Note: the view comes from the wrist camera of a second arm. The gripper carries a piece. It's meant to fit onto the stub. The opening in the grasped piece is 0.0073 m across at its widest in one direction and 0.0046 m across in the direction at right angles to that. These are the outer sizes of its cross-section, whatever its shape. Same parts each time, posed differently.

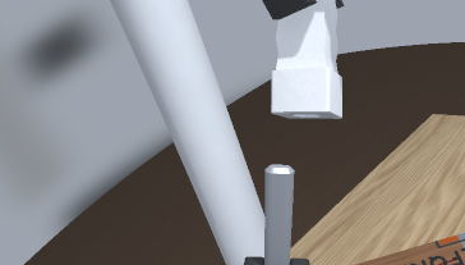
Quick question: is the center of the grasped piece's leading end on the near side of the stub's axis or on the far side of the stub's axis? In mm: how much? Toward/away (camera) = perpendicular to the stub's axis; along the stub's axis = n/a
far side, 9 mm
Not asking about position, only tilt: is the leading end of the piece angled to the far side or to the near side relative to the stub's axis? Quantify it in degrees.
near side, 21°
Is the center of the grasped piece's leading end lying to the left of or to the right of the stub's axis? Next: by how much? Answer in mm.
right, 6 mm

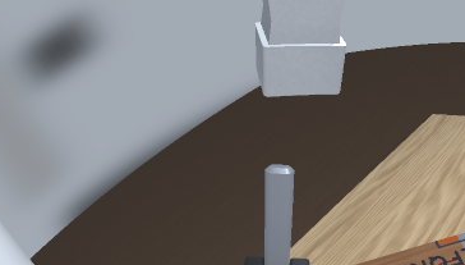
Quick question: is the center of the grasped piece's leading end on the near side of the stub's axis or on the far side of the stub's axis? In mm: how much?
near side, 7 mm
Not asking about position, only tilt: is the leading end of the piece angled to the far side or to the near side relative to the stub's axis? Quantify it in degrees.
far side, 21°
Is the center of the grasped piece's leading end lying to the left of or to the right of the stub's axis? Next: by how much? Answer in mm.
right, 3 mm
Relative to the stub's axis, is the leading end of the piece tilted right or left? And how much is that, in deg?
left, 1°
